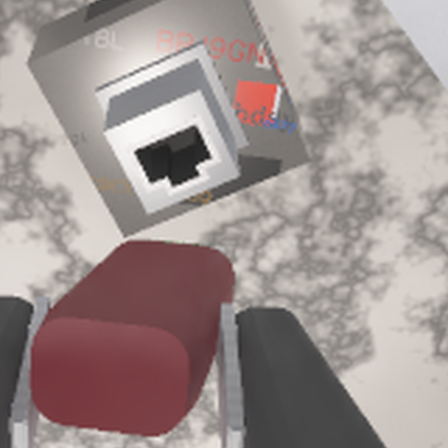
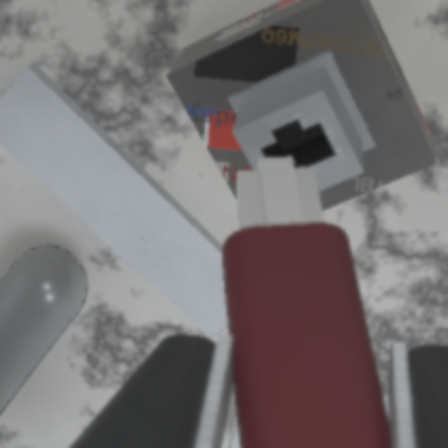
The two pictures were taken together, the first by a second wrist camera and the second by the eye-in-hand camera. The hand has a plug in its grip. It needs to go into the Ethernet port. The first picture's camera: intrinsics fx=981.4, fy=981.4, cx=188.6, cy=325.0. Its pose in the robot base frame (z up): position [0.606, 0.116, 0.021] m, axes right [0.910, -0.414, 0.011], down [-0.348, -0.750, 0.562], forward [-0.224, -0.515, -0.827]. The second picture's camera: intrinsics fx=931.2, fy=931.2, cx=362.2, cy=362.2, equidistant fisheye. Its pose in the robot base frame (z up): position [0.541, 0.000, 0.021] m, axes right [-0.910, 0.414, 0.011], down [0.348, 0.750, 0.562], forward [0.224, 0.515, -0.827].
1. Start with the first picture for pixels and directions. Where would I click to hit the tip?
(186, 263)
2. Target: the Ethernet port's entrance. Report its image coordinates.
(172, 154)
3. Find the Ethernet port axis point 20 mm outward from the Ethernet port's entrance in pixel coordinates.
(172, 207)
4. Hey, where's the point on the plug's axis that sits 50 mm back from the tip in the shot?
(118, 363)
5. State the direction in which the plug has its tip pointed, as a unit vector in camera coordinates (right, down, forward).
[0.14, -0.27, 0.95]
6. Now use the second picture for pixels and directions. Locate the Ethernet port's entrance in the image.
(298, 151)
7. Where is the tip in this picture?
(274, 184)
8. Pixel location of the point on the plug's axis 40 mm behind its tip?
(307, 397)
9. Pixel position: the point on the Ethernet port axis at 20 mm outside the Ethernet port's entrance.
(292, 196)
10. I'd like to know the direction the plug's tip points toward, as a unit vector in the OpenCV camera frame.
[-0.16, -0.78, 0.60]
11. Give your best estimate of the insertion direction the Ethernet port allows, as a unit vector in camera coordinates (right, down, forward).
[-0.01, -0.56, 0.83]
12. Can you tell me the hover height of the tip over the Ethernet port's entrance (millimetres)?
28.1 mm
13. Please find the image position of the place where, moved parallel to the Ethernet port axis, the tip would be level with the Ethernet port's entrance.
(286, 123)
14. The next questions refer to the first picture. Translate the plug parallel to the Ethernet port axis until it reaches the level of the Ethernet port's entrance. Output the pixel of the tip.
(184, 183)
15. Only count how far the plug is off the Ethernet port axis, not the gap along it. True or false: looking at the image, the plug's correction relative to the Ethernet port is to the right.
False
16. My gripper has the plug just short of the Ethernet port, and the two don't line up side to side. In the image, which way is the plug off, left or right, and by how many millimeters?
Right, 2.1 mm
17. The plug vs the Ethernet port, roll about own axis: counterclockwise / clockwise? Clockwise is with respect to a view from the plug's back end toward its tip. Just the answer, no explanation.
clockwise
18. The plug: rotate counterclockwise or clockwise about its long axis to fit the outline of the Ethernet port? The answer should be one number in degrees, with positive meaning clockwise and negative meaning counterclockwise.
-28
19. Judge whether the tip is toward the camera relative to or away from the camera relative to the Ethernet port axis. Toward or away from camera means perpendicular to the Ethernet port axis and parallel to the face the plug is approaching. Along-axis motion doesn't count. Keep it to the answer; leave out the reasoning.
away
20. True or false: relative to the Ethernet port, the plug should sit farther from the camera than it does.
False
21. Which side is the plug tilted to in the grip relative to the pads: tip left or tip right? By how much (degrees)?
right, 10 degrees
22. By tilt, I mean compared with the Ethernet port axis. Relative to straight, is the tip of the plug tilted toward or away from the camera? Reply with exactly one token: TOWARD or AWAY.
AWAY
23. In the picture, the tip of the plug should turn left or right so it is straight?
left
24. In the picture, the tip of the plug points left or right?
right
